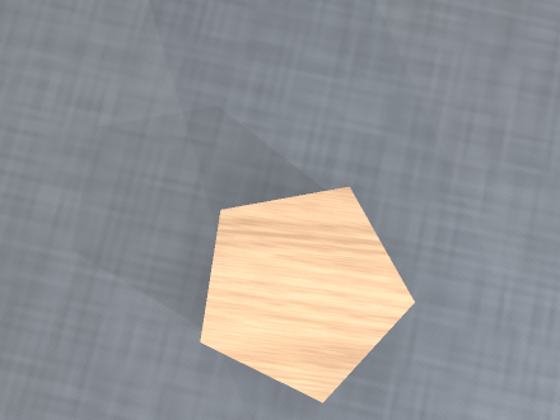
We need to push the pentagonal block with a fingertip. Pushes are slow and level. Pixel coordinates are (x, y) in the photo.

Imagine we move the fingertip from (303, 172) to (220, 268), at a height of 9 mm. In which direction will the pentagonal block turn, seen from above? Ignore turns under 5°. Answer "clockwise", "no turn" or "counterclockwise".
counterclockwise
